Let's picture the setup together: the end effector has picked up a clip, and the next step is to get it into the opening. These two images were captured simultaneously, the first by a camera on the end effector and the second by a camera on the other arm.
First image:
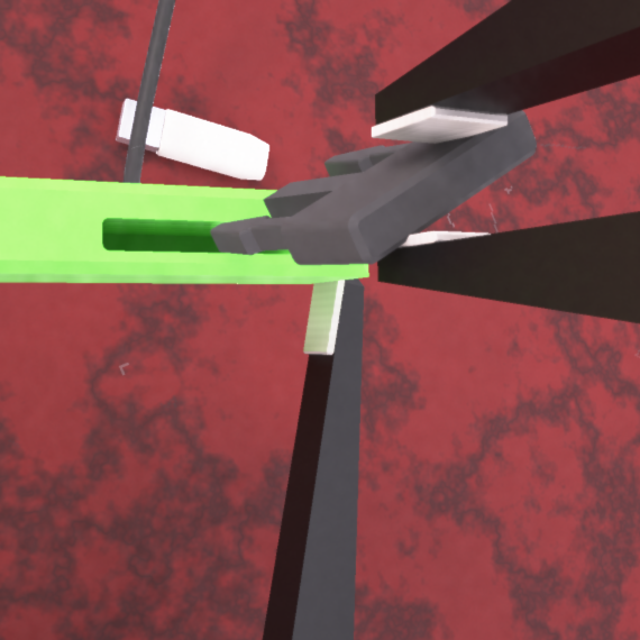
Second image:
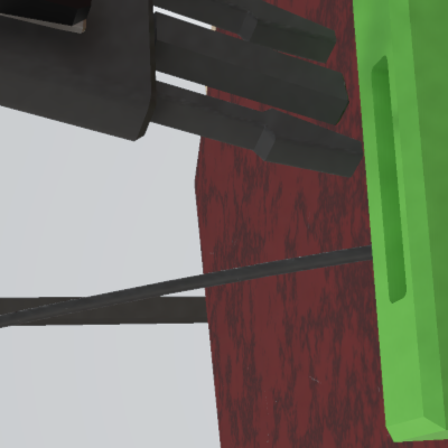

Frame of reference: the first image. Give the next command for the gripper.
Tilt the clip's rear end 6° up in the image and 8° towards the camera, pivoting on its leading end. Twist it 30° clockwise, as seen from its rear end. Shift the clip 2 mm down in the image and 15 mm towards the camera. Then slide it straight in.
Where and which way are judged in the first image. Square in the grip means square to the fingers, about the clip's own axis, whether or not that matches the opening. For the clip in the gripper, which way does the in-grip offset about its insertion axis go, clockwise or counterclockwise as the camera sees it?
counterclockwise
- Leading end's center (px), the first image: [280, 202]
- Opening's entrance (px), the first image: [201, 236]
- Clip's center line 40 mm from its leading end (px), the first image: [415, 186]
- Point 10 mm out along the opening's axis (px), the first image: [218, 231]
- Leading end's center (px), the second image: [341, 100]
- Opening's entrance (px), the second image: [388, 178]
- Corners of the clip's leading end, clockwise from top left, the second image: [334, 28], [364, 154], [350, 179], [322, 52]
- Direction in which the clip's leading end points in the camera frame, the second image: [0.85, 0.18, 0.49]
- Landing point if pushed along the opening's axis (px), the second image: [363, 102]
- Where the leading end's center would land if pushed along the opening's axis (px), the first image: [273, 204]
